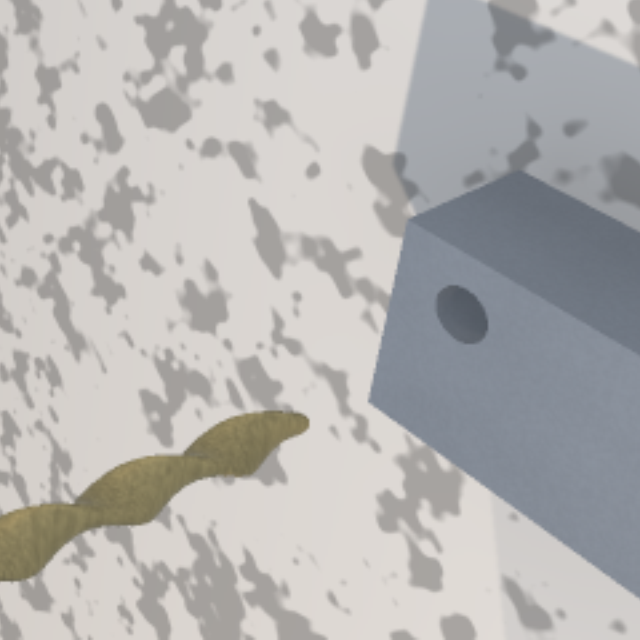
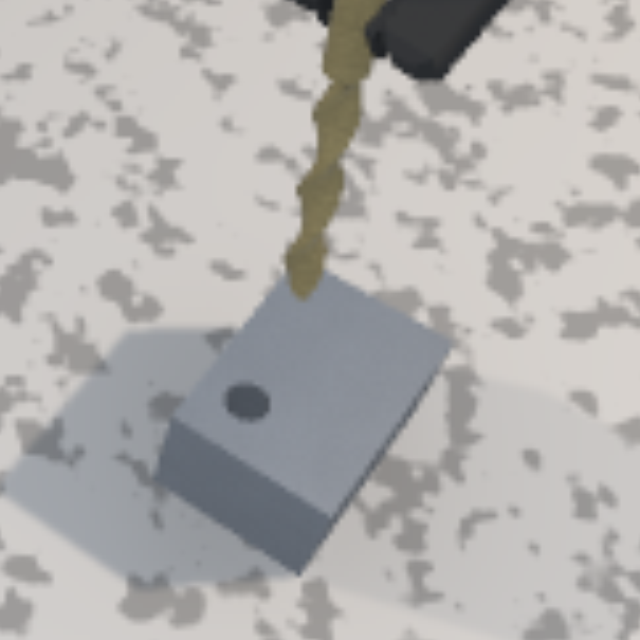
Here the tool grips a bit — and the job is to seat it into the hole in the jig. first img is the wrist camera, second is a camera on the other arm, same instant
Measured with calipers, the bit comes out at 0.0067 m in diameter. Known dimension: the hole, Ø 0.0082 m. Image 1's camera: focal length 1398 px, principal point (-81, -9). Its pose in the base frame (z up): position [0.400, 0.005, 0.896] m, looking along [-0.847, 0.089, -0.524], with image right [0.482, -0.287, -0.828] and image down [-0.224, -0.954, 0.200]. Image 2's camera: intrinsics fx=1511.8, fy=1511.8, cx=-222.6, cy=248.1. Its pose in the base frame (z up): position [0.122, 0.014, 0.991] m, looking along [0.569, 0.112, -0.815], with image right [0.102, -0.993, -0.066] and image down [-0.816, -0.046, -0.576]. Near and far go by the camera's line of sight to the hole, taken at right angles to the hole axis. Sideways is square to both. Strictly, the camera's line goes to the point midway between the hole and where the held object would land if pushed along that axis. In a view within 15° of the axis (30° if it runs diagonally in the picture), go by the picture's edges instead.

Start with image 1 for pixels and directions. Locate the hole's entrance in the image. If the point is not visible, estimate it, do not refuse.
(461, 314)

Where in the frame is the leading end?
(289, 424)

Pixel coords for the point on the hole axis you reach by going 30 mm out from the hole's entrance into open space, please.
(310, 392)

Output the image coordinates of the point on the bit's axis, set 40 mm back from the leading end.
(38, 536)

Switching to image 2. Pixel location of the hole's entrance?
(247, 402)

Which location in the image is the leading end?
(298, 284)

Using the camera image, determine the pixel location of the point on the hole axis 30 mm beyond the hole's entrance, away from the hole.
(281, 313)

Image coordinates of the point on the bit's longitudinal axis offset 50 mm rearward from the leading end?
(347, 63)

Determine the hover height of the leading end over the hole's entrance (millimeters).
36 mm

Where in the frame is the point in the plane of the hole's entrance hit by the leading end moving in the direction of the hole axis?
(256, 394)

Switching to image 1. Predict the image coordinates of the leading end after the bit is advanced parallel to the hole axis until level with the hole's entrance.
(475, 326)

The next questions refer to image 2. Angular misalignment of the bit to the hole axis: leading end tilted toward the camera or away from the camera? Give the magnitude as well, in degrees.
Toward, 2 degrees

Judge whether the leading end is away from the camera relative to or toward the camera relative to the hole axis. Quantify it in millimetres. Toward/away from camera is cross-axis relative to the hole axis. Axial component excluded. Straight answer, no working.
Away, 2 mm

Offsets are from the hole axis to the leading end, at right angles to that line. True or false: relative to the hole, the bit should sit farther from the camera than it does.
False

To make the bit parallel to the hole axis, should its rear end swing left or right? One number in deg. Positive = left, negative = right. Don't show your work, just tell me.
-5

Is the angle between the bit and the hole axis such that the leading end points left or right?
Right
